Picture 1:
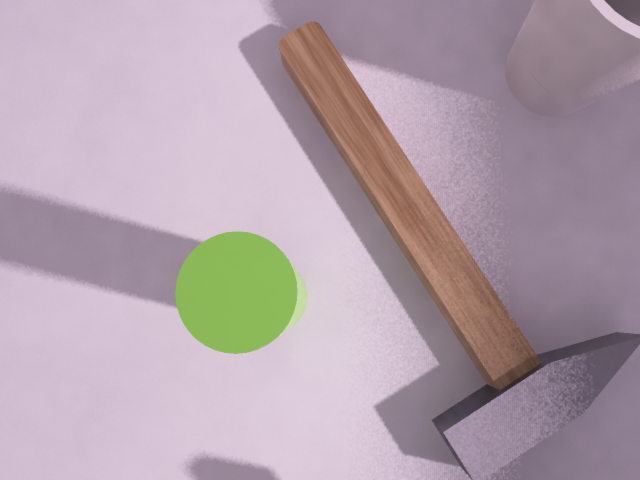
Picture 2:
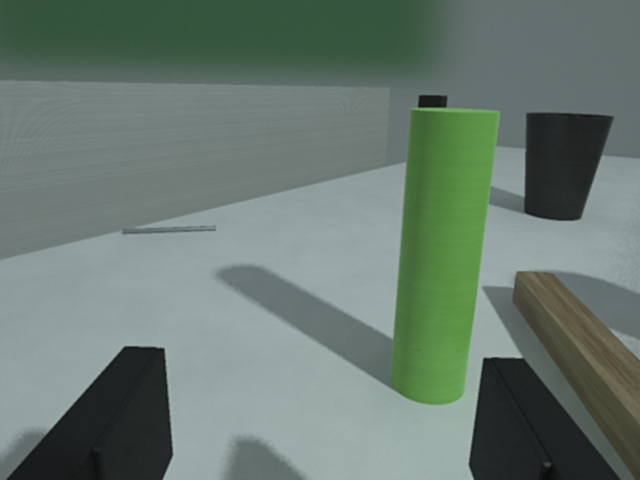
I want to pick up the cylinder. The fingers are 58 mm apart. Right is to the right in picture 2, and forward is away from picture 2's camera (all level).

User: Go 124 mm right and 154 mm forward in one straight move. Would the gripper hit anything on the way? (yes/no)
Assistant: yes
